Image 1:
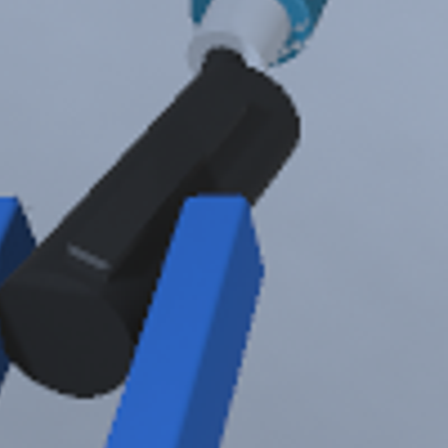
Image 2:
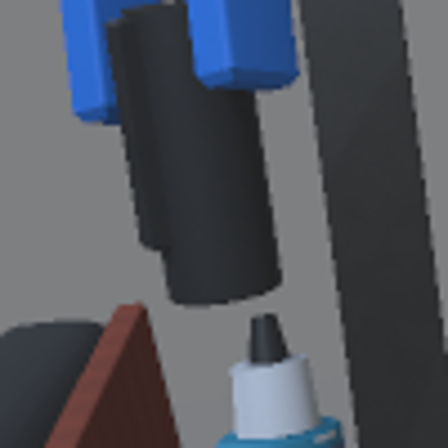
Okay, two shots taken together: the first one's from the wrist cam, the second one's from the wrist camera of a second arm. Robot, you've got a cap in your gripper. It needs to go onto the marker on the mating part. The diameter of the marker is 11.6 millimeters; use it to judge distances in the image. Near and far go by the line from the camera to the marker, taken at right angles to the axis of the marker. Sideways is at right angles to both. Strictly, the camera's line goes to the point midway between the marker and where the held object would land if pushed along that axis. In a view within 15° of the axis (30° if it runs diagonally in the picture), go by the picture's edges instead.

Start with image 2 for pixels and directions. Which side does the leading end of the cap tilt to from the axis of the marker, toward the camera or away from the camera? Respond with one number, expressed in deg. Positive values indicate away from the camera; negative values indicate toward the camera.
9

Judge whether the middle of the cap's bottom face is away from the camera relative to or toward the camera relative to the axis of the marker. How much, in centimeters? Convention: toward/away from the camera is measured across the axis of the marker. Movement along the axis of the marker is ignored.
away, 0.42 cm

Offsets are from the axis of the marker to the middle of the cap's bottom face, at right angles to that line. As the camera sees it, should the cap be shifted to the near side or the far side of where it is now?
the near side
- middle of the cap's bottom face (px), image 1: (243,116)
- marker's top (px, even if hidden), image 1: (207,94)
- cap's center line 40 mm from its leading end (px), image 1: (64,332)
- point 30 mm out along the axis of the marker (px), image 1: (111,268)
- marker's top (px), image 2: (263,316)
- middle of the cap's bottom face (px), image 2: (226,290)
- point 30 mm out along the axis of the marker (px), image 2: (234,102)
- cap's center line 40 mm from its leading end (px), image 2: (182,7)
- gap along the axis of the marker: 0.40 cm
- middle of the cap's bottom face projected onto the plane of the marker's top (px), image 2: (230,318)
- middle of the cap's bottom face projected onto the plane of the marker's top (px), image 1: (253,95)
